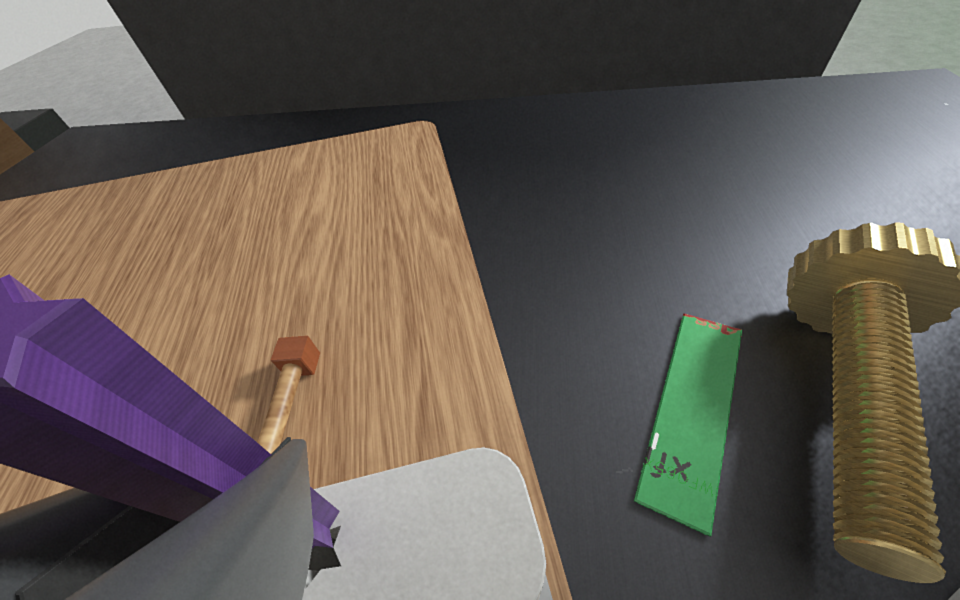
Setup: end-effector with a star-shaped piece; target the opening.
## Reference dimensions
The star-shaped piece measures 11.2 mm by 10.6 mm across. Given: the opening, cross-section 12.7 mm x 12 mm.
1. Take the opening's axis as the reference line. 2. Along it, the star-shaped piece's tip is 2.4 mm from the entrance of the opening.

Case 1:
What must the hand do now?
Tilt the star-shaped piece's rear end 7 degrees away from the camera, pivoting on its leading end. Twist it 13 degrees counterclockwise, as seen from its rear end. Move the star-shaped piece 3.5 mm down in the image and 1.6 mm towards the camera. Then guide it straight in.
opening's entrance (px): [316, 551]
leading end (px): [314, 529]
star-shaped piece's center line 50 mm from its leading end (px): [180, 453]
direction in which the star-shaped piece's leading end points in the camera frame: [-0.02, 0.60, 0.80]
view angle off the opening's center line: 26 degrees
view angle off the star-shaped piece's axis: 20 degrees
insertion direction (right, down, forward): [0.10, 0.63, 0.77]
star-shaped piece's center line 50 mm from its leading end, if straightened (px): [135, 436]
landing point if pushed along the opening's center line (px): [319, 531]
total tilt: 7 degrees
